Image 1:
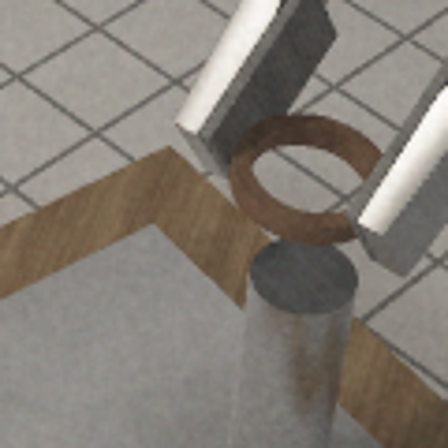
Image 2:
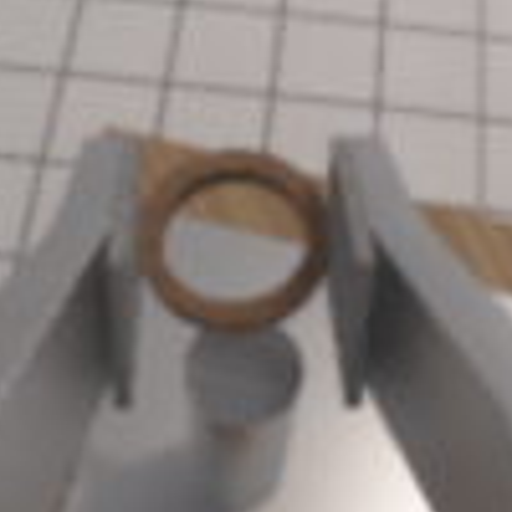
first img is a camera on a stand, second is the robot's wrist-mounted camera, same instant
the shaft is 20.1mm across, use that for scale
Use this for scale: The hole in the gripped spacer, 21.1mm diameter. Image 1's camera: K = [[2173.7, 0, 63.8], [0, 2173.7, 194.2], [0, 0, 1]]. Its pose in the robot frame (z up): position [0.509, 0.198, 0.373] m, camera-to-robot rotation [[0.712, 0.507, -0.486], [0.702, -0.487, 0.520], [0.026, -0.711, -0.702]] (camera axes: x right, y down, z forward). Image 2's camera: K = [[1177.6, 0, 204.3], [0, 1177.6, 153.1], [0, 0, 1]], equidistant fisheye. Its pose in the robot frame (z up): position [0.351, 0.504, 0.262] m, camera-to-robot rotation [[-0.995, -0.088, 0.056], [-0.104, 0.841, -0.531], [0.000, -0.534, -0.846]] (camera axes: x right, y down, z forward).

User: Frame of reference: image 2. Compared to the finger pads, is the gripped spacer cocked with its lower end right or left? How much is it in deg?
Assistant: Can't tell exactly from this view: probably between 16° left and 20° right. A closer look or another angle would help.
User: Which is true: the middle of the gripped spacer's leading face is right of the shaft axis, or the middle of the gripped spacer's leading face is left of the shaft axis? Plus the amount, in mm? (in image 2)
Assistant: 2.5 mm left
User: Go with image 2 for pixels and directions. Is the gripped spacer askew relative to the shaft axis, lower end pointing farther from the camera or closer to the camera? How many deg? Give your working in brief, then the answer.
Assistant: If it were straight, the gripped spacer would be seen about 28° from end-on
It's seen about 25° from end-on
Its top leans 28 - 25 = 3° closer to the camera, so its lower end points farther from the camera
Final answer: 3° farther
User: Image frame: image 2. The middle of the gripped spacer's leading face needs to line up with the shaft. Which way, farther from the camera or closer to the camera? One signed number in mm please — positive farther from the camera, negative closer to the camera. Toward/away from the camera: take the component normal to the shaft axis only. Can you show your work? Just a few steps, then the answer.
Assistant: Image 2: lower end at (235, 247), shaft at (243, 369)
Image 1: lower end at (306, 188), shaft at (303, 275)
Let g be the gap along the axis, d the offset away from image 2's camera, and s the offset to the right in image 2
s ≈ -2.5 mm
In image 2 it looks 17.6 mm out along the axis: 0.37 g + 0.93 d + 0.02 s = 17.6
In image 1 it looks 14.9 mm out along the axis: 0.69 g - 0.61 d + 0.38 s = 14.9
Solving: g = 29.4 mm, d = 7.3 mm
Final answer: -7.3
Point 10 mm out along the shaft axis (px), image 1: (309, 237)
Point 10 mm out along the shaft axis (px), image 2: (245, 345)
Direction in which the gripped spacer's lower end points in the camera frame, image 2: [0.08, 0.50, 0.86]
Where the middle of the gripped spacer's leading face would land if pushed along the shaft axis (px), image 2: (231, 328)
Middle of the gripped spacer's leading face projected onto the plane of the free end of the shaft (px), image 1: (290, 303)
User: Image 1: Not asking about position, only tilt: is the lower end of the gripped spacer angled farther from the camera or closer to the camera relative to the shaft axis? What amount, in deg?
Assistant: 0°
